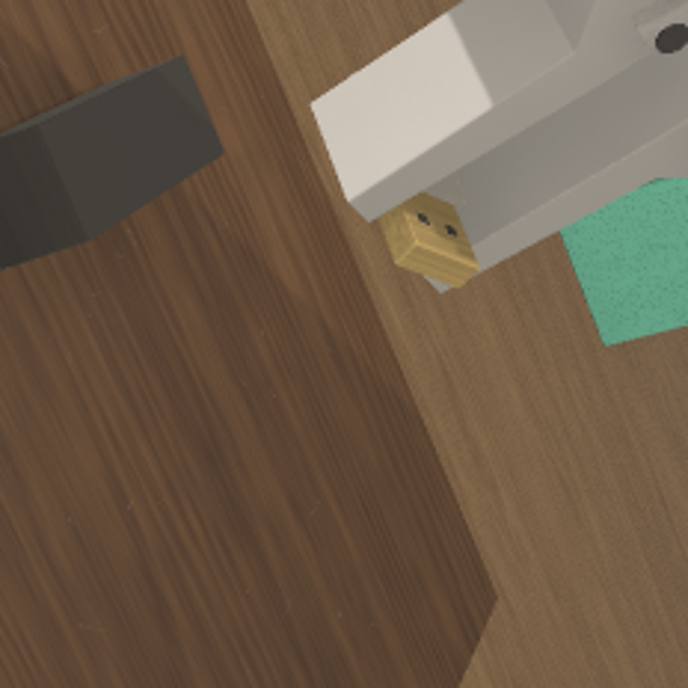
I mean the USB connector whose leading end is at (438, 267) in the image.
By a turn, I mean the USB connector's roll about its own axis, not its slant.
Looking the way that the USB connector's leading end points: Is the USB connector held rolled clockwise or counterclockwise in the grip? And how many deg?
clockwise, 20 degrees
